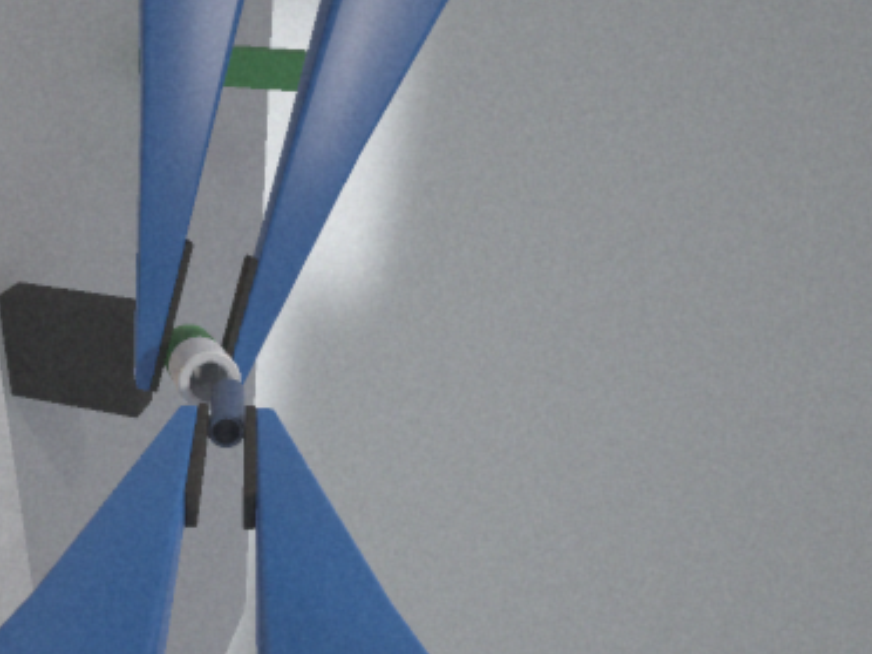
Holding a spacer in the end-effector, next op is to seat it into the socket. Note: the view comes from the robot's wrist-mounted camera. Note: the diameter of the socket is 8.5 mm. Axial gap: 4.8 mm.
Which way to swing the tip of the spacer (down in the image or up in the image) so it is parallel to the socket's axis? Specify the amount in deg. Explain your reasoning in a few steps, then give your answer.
Tip at (228, 393)
10 mm back along its center line: (227, 412)
If it were straight, that would be at (239, 407)
The difference has a component of 4.6 px down in the image
At about 4.94 px/mm, that's 4.6 / 4.94 = 0.9 mm
Its rear end leans asin(0.9 / 10) = 5° that way, so its tip points up in the image
Final answer: Down, 5 deg
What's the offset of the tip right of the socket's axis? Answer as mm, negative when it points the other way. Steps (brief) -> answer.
Tip at (228, 393), socket at (209, 382)
Gap along the axis ≈ 4.8 mm
Pushed straight in, it lands at (224, 387)
Its miss has a component of 14.4 px right
Scale that way ≈ 4.69 px/mm
Offset = 14.4 / 4.69 = 3.1 mm
Final answer: 3.1
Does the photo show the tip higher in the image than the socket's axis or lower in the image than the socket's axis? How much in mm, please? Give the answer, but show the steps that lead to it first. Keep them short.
Tip at (228, 393), socket at (209, 382)
Gap along the axis ≈ 4.8 mm
Pushed straight in, it lands at (224, 387)
Its miss has a component of 5.6 px down in the image
Scale that way ≈ 4.61 px/mm
Offset = 5.6 / 4.61 = 1.2 mm
Final answer: Lower, 1.2 mm
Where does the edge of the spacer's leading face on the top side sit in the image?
(228, 377)
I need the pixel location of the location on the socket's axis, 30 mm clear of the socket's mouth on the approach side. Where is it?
(240, 426)
